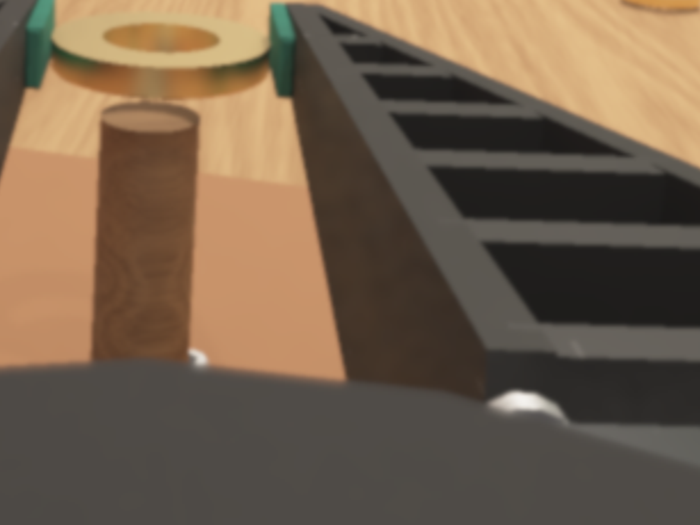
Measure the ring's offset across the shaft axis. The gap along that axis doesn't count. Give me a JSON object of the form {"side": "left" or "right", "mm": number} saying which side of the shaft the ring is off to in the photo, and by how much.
{"side": "right", "mm": 1}
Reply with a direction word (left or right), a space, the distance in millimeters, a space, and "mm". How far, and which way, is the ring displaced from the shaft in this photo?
right 1 mm
